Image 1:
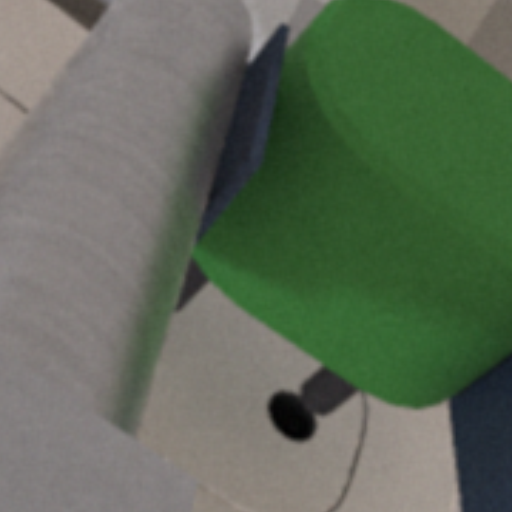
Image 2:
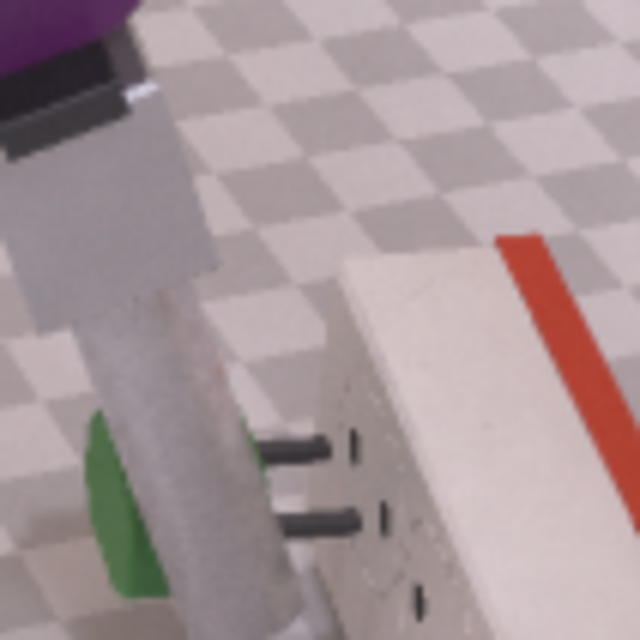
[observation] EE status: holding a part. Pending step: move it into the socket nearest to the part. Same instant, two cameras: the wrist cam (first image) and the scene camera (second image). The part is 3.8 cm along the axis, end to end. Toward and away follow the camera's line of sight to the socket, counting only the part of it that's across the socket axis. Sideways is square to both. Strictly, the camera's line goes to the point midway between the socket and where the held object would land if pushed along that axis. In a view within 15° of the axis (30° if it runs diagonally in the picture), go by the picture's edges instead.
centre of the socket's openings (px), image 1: (219, 367)
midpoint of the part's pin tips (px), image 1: (239, 349)
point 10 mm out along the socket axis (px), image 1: (270, 320)
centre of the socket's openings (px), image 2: (369, 483)
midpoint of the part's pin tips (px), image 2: (343, 484)
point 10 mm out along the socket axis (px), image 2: (307, 488)
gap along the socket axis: 4.2 mm
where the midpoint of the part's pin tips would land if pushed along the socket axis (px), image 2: (369, 482)
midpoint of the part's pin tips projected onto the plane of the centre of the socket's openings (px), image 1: (218, 368)
